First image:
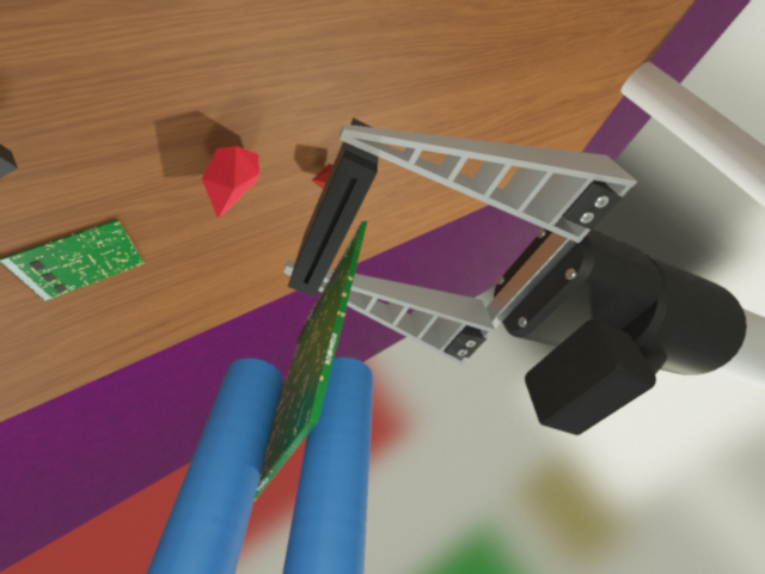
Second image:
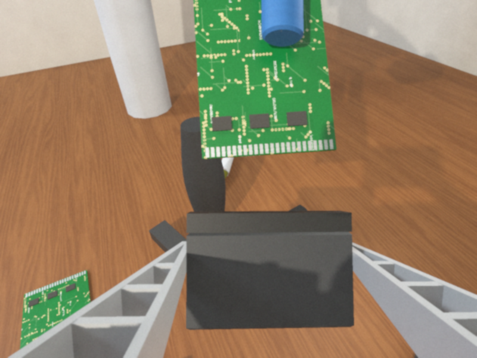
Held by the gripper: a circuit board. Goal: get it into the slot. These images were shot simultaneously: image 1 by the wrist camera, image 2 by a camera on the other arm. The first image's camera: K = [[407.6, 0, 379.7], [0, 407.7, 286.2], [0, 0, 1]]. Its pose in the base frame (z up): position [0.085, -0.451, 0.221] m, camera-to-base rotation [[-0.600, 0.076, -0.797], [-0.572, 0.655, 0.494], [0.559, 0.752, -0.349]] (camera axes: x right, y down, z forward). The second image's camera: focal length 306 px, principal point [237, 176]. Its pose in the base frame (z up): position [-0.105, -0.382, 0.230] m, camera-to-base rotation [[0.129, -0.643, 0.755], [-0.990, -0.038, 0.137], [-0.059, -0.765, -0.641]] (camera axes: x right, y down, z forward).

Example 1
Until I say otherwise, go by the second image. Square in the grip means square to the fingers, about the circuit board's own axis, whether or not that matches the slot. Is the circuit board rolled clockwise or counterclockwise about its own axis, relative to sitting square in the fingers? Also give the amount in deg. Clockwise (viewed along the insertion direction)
29° clockwise
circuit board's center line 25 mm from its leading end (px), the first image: [316, 332]

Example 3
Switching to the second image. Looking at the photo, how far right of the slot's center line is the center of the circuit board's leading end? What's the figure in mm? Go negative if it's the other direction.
1

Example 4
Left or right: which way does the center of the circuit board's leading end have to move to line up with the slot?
left
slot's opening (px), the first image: [327, 236]
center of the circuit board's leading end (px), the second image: [269, 154]
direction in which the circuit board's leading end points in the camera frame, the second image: [0.07, 0.99, -0.11]

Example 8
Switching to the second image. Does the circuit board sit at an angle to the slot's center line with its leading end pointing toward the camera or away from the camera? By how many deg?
3° toward

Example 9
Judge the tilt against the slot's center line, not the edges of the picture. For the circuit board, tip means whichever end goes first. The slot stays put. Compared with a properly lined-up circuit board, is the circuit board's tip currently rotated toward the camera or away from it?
The tip is rotated 3° toward the camera.
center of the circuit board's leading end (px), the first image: [333, 276]
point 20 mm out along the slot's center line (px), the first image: [319, 268]
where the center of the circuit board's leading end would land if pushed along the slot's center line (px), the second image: [269, 212]
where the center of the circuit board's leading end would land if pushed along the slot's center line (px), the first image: [340, 240]
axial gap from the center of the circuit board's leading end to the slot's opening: 21 mm
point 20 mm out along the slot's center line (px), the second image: [267, 160]

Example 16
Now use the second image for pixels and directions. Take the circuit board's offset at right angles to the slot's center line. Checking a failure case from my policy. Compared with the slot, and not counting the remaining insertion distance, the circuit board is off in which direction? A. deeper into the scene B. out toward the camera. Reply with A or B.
B

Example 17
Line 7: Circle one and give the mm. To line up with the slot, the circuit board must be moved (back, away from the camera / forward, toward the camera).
Back, away from the camera, 5 mm
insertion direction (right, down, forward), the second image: [0.00, 1.00, -0.05]

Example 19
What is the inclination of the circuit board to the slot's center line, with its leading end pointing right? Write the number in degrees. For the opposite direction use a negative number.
4

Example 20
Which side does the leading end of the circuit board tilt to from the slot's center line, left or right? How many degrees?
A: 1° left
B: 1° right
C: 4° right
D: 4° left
C
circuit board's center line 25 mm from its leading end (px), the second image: [264, 89]
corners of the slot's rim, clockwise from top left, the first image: [351, 177], [357, 179], [307, 284], [303, 282]
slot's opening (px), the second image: [267, 211]
